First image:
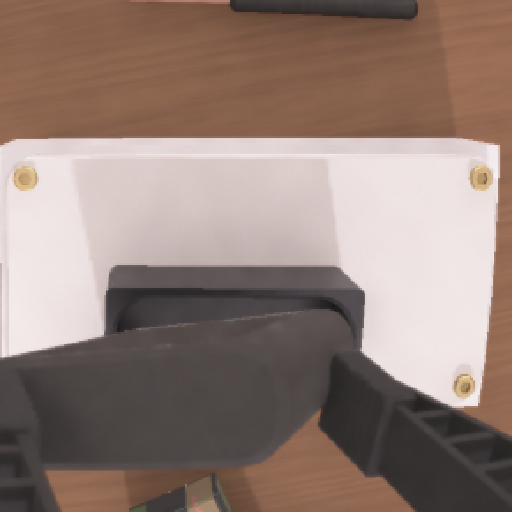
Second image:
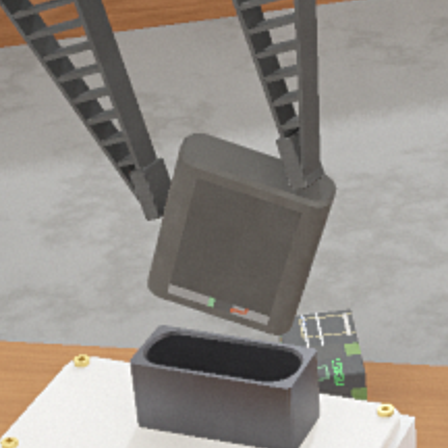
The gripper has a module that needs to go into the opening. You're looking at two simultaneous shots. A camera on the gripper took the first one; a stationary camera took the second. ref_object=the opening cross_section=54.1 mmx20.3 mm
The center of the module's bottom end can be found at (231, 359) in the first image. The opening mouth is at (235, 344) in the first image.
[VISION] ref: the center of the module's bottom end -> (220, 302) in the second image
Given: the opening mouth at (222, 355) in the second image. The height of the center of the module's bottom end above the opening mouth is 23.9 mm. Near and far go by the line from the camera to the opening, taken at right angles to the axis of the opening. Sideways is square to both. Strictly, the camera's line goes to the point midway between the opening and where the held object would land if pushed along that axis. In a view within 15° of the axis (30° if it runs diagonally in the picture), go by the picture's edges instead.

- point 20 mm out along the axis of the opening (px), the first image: (243, 372)
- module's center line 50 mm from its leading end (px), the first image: (138, 399)
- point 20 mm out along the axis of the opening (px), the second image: (217, 305)
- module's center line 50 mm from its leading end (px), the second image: (250, 195)
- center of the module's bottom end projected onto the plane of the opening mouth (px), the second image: (226, 363)
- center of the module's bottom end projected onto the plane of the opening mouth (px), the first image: (222, 328)
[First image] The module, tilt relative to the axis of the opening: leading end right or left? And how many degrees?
right, 17°
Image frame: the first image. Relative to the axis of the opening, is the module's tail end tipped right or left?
left
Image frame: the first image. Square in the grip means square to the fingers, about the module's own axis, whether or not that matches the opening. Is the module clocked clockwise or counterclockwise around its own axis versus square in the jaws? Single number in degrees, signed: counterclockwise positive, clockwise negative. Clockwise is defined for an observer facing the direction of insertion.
+7
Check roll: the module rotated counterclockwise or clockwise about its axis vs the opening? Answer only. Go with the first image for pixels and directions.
counterclockwise
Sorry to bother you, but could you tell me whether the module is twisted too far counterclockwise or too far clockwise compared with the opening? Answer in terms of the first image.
Counterclockwise
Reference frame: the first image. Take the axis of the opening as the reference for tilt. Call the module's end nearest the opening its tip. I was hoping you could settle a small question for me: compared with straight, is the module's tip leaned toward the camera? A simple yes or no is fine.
No
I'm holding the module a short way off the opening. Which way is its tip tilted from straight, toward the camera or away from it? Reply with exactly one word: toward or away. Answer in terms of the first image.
away
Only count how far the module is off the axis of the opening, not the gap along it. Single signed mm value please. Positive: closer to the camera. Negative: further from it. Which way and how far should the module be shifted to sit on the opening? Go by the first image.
-4.6
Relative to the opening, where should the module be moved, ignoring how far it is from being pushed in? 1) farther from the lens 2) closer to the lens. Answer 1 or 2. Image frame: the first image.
1
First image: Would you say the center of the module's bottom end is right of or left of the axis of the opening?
left
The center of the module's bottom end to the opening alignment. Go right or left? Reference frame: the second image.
left
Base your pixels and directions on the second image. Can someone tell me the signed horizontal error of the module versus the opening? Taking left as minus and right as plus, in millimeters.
+1.1 mm
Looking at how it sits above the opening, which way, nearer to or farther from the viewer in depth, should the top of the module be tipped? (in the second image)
Away from the viewer
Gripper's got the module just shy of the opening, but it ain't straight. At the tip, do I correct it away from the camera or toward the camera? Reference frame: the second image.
Toward
